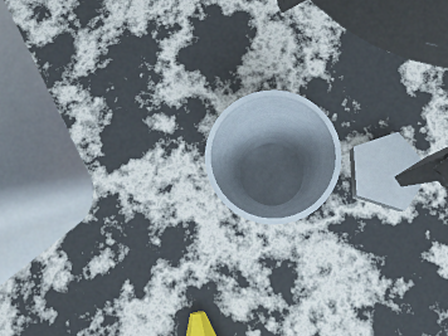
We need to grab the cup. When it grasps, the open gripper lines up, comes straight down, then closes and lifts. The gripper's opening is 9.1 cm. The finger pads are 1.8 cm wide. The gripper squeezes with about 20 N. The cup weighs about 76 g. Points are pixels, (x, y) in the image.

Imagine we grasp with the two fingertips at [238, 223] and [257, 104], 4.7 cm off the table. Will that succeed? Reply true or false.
true
